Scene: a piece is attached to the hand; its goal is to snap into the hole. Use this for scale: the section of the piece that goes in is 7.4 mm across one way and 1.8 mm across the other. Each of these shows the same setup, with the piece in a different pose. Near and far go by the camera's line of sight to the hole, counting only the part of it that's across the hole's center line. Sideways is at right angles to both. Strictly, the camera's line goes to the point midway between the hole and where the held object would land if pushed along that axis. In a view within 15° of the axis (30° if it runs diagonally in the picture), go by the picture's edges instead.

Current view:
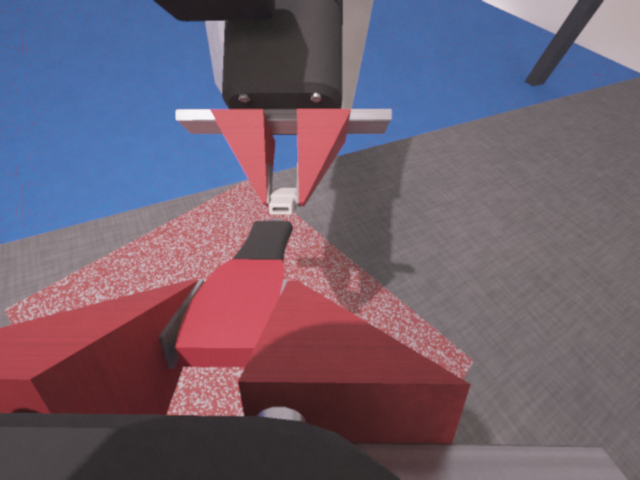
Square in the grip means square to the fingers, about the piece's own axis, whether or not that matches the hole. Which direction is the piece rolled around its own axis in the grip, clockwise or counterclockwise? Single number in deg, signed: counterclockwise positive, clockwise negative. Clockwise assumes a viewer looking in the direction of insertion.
0
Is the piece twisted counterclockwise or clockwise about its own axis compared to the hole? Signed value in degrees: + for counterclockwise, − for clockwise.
0
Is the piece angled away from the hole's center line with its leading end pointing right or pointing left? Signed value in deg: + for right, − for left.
0
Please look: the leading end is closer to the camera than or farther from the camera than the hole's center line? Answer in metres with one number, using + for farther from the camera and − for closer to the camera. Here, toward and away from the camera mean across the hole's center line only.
0.0000
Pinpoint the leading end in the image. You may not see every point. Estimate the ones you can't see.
[276, 218]
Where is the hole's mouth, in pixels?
[280, 209]
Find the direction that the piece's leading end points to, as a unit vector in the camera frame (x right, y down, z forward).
[0.01, -0.42, 0.91]
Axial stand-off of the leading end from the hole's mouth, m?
0.0124 m

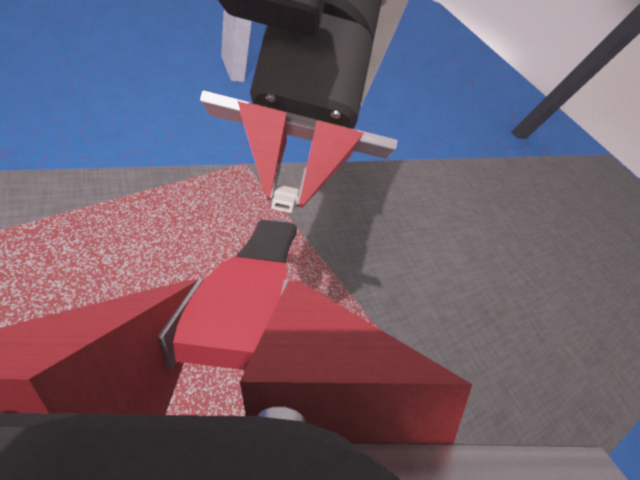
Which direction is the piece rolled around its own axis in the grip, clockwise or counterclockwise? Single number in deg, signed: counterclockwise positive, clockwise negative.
-7
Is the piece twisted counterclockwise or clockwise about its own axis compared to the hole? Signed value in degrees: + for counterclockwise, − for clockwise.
7
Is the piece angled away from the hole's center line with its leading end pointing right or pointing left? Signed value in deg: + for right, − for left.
2
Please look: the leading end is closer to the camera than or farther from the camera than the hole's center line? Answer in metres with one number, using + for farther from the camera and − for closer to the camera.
-0.0033
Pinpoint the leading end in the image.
[281, 219]
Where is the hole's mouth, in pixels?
[282, 206]
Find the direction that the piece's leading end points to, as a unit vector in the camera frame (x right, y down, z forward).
[0.05, -0.42, 0.91]
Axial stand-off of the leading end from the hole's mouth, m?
0.0246 m

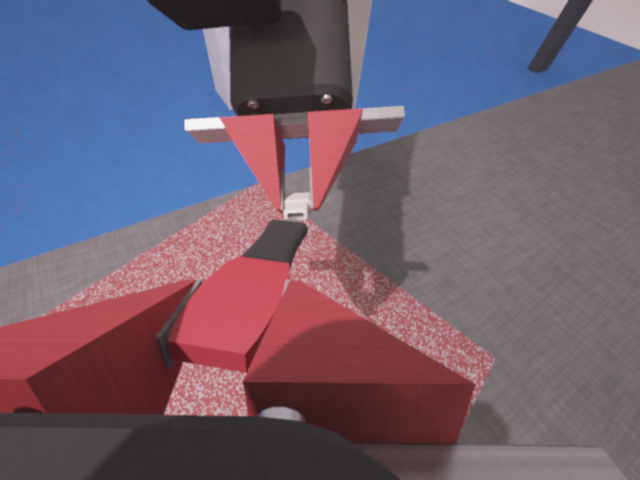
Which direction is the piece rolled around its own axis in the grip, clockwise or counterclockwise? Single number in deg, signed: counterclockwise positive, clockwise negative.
-4
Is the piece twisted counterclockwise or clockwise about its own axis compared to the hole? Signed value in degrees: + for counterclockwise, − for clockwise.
-7
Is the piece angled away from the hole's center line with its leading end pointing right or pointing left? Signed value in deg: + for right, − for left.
7
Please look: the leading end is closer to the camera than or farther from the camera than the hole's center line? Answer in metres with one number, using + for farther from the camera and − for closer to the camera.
-0.0016
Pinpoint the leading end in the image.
[293, 218]
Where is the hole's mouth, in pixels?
[295, 215]
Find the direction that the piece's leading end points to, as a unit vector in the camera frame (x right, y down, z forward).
[0.14, -0.42, 0.90]
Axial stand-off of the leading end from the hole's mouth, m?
0.0088 m

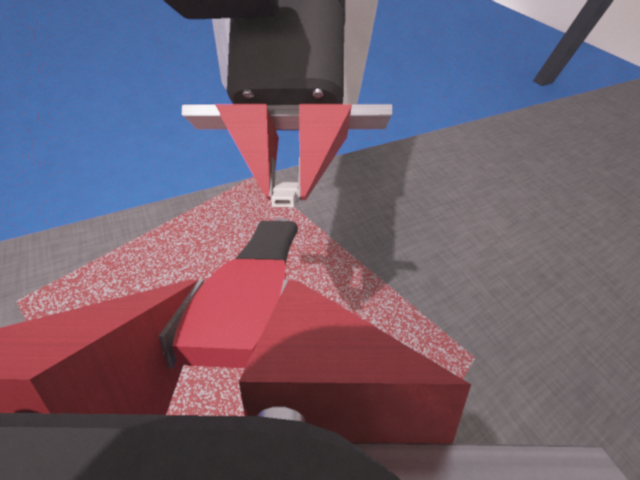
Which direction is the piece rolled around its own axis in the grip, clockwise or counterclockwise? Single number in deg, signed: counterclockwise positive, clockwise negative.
0
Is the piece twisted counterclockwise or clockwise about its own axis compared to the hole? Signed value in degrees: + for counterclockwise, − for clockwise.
0
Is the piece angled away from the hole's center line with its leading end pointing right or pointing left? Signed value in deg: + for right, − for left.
1
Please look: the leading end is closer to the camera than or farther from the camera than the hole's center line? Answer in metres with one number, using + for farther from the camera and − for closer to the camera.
0.0007
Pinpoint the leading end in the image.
[282, 218]
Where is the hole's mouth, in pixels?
[282, 202]
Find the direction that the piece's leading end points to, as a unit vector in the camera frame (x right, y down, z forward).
[0.06, -0.42, 0.90]
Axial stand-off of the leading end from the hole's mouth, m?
0.0175 m

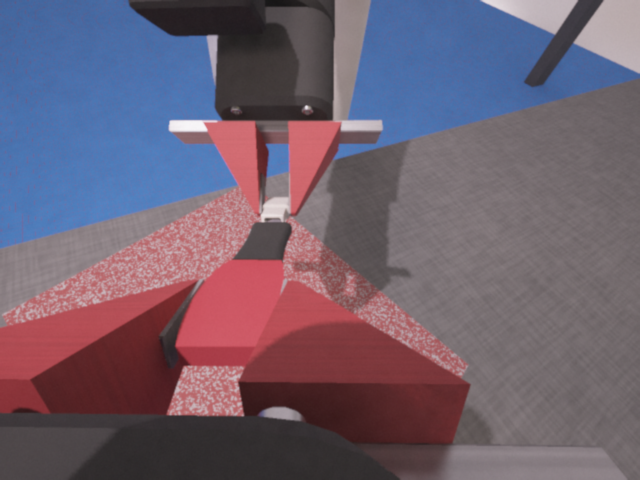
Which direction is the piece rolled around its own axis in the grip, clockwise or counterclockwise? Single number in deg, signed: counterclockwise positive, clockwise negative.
0
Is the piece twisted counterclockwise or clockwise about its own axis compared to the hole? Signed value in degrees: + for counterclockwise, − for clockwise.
0
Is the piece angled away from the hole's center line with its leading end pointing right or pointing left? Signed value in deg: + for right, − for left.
0
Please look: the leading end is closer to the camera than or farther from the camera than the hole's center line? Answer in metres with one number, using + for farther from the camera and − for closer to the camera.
-0.0057
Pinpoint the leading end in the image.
[275, 220]
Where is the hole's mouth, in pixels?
[272, 220]
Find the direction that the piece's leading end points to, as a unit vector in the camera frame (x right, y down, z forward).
[0.01, -0.41, 0.91]
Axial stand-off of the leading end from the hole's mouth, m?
0.0120 m

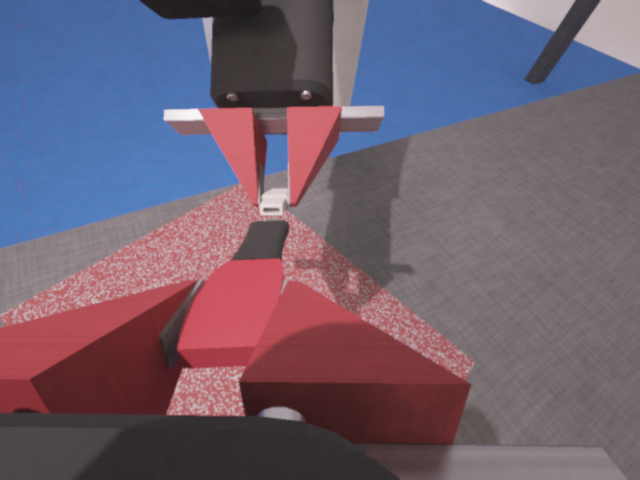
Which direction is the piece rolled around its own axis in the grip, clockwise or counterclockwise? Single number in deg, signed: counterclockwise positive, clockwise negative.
2
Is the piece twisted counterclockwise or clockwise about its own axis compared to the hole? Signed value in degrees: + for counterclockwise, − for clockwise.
2
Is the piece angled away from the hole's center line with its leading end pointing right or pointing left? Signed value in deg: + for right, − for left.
-1
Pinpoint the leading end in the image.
[273, 218]
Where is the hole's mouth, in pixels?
[271, 210]
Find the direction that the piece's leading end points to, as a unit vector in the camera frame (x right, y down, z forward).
[-0.01, -0.42, 0.91]
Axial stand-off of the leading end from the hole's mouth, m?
0.0090 m

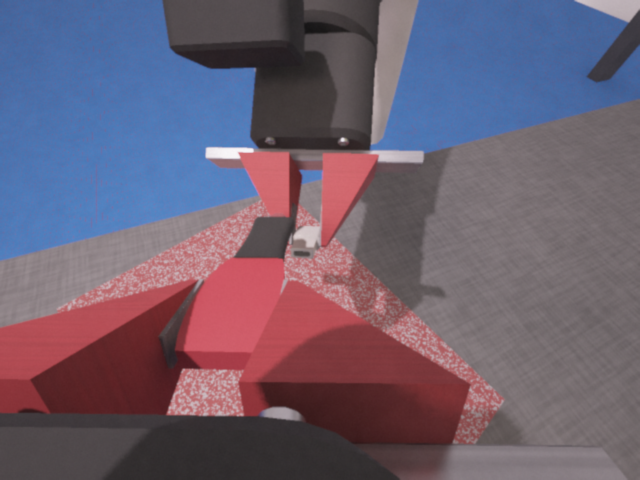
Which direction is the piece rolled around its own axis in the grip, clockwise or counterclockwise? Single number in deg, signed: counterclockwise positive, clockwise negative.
0
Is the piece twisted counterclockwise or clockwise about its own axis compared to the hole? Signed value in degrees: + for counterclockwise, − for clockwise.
0
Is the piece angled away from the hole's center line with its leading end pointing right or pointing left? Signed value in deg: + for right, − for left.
-6
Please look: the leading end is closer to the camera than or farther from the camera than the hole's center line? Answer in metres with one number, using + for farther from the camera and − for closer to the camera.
-0.0140
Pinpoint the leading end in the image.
[278, 214]
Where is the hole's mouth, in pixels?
[301, 253]
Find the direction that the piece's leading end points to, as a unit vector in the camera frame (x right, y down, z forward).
[0.03, -0.46, 0.89]
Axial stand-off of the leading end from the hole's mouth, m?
0.0030 m

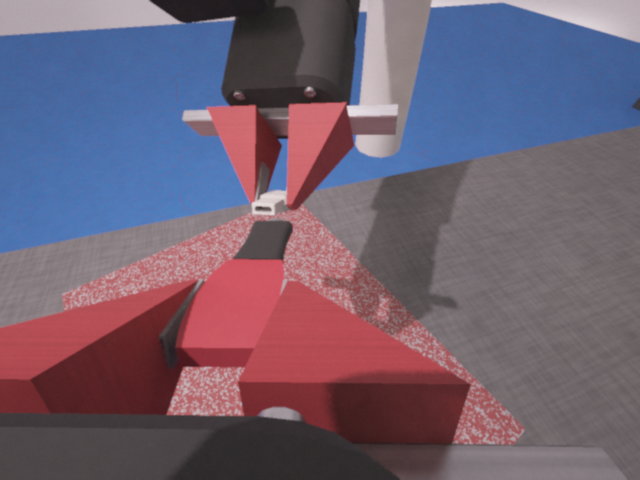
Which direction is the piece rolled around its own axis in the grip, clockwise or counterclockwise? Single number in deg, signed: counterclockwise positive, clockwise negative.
0
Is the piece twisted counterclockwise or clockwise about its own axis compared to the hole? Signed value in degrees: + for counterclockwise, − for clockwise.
-1
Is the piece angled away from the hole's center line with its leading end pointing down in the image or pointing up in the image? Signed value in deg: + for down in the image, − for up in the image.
-11
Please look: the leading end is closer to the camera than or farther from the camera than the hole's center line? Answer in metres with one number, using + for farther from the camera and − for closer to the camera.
-0.0035
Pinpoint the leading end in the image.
[276, 218]
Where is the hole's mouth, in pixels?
[263, 209]
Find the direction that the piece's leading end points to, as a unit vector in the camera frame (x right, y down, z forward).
[0.01, -0.42, 0.91]
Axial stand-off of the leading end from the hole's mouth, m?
0.0006 m
